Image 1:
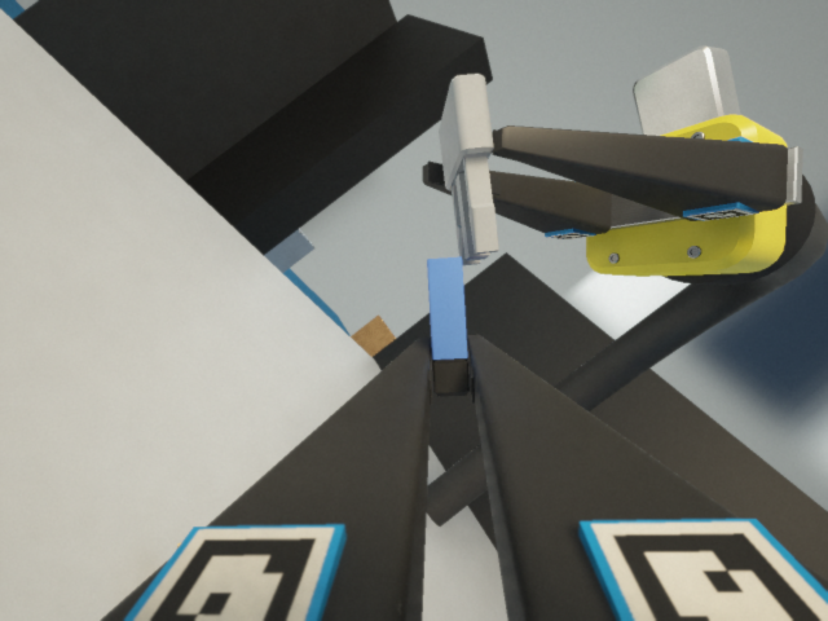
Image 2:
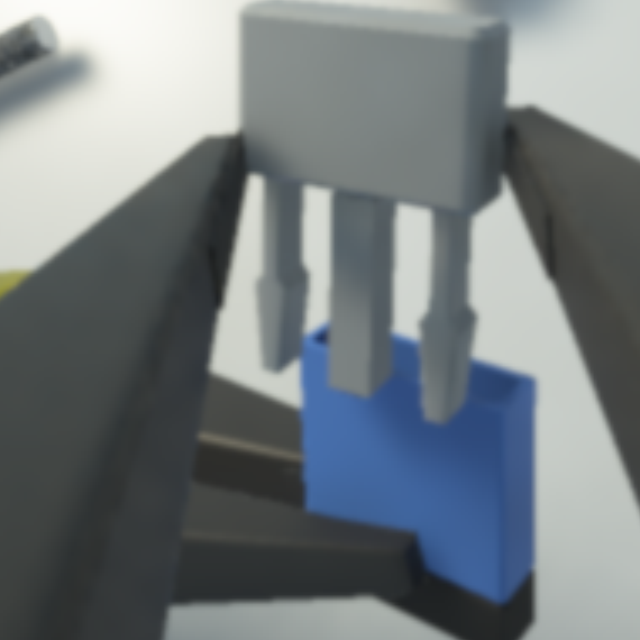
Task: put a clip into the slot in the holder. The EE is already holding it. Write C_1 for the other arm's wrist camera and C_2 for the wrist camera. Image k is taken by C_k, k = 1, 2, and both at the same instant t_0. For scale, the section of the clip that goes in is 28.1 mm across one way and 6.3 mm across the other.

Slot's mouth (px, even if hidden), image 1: (444, 264)
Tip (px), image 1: (477, 258)
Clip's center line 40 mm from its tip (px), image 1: (461, 126)
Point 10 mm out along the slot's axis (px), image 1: (442, 230)
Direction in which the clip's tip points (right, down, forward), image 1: [0.12, 0.99, -0.03]
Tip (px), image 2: (359, 384)
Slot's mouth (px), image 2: (411, 358)
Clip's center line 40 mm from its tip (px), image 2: (367, 66)
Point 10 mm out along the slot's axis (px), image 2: (410, 287)
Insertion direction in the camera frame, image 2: [0.05, 0.97, 0.24]
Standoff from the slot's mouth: 0.8 mm
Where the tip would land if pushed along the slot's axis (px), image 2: (360, 390)
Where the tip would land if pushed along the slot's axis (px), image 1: (478, 261)
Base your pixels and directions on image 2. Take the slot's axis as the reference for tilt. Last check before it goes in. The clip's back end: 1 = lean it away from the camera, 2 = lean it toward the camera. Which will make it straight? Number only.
2
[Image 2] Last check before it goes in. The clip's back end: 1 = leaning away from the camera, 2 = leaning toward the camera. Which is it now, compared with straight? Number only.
1
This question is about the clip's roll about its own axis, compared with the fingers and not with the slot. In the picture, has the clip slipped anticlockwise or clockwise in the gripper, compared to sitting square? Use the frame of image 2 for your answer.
clockwise
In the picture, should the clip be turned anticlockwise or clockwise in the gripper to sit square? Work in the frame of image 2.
anticlockwise
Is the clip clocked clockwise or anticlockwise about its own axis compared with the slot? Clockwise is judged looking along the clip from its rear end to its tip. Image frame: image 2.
Anticlockwise
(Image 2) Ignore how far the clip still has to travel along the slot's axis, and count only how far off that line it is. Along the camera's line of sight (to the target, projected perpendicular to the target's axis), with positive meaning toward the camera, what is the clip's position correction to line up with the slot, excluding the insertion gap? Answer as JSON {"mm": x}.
{"mm": -7.4}
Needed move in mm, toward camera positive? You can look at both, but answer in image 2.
-7.4 mm
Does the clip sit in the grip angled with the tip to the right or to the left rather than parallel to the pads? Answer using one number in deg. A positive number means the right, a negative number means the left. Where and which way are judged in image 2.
-7
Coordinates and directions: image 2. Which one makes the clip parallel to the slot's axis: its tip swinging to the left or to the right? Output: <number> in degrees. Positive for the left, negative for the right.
-3
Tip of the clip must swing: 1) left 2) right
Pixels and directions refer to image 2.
2
